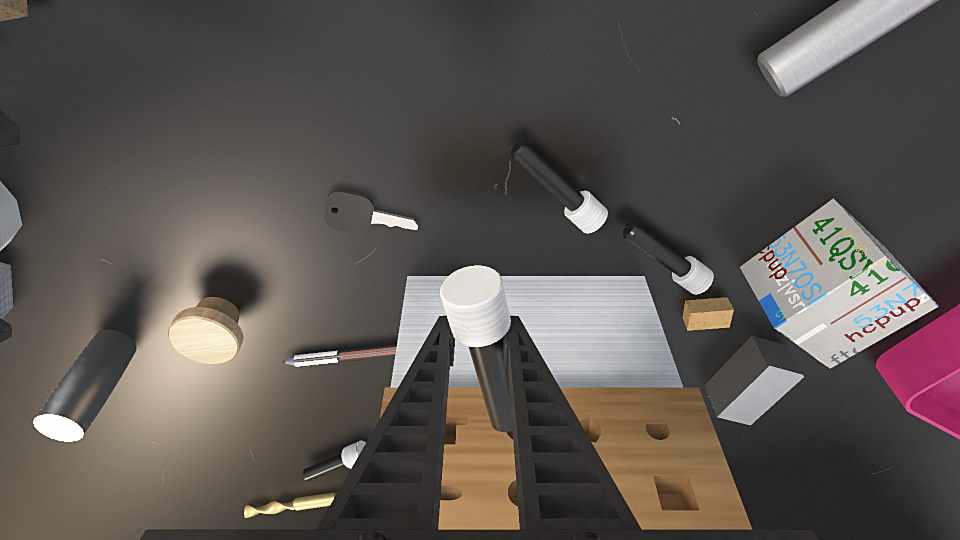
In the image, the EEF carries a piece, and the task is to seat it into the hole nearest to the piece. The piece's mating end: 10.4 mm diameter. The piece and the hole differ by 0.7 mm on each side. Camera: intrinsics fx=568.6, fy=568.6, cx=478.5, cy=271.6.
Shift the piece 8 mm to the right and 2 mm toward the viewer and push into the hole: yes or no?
No. Swing the piece's rear end 11° to the right, pivoting on its leading end. Then make that move, and guide it straight in.
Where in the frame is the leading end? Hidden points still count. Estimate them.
(506, 421)
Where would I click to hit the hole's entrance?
(523, 492)
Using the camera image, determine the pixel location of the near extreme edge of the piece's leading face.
(505, 431)
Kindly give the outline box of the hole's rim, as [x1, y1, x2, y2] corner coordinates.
[507, 478, 539, 507]
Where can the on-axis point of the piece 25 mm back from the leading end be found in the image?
(493, 372)
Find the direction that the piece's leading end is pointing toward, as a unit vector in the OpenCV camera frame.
[0.18, 0.76, 0.62]
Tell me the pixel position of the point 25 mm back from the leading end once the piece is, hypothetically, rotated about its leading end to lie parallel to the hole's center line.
(508, 371)
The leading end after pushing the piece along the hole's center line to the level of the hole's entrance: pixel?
(502, 486)
